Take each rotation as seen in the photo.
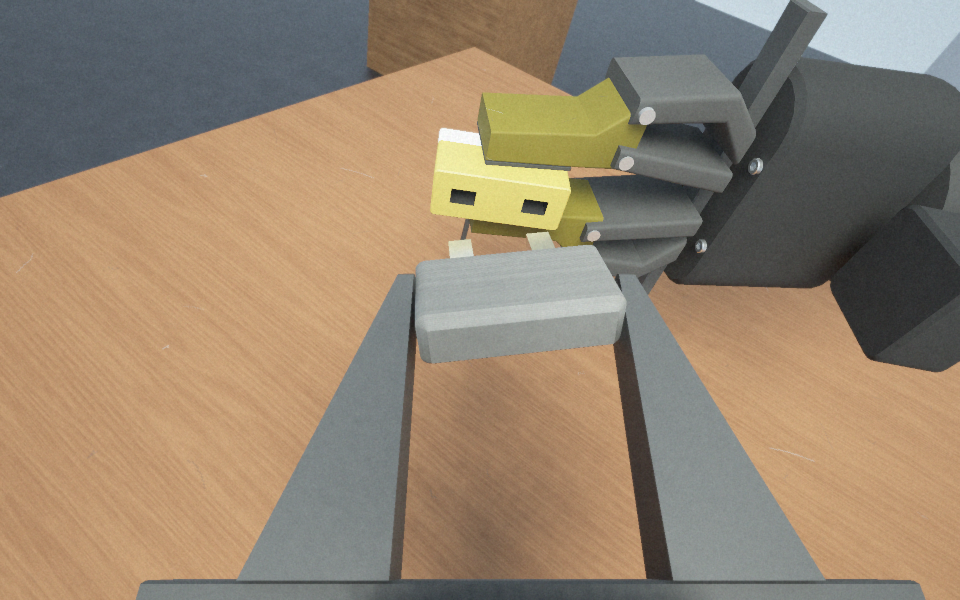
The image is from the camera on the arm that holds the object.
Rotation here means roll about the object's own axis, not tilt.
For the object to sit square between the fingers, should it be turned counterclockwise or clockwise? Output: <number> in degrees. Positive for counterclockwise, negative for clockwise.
-3
